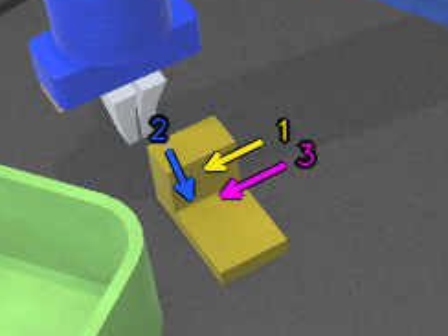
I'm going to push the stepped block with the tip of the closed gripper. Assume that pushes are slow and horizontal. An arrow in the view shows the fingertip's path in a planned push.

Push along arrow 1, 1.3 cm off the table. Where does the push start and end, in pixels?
From (259, 142) to (207, 167)

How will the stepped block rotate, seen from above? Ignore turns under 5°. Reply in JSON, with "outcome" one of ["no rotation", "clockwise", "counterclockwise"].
{"outcome": "counterclockwise"}
